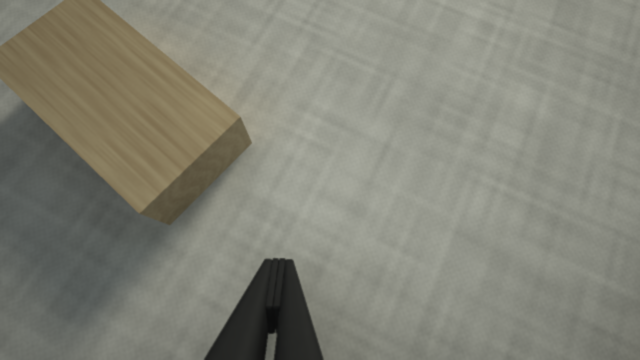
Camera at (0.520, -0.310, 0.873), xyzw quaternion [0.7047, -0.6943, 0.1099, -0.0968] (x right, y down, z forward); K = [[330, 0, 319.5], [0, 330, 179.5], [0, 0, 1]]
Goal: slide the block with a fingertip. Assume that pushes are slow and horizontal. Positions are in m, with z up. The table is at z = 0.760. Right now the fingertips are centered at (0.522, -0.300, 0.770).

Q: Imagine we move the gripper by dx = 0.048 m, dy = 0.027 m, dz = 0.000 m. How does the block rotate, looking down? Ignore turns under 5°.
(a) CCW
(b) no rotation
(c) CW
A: a
